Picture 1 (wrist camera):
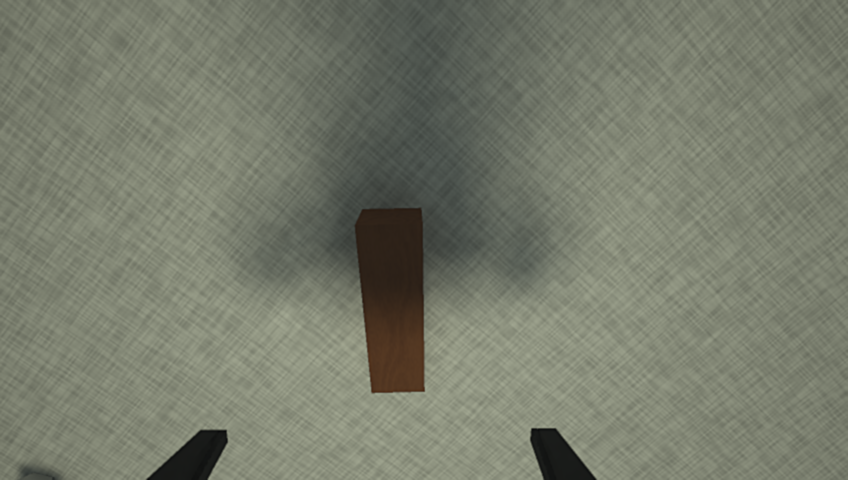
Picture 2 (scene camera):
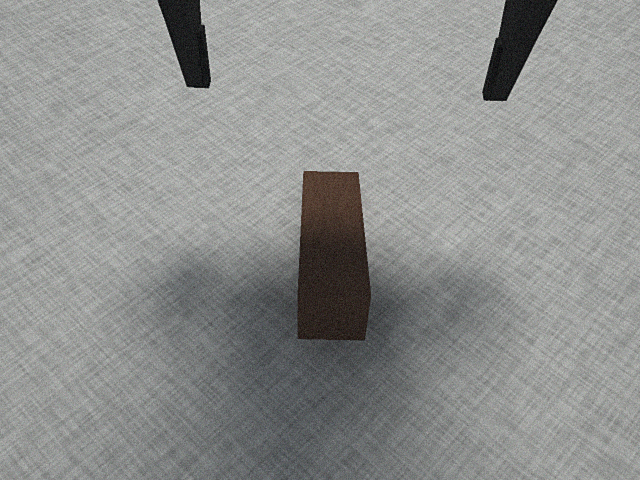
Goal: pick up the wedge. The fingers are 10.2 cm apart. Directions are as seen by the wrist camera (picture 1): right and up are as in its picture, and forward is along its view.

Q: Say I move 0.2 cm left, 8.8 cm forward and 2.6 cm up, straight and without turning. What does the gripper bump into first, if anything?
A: The table

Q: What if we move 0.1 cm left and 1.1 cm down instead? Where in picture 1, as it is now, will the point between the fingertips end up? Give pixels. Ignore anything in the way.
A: (377, 466)
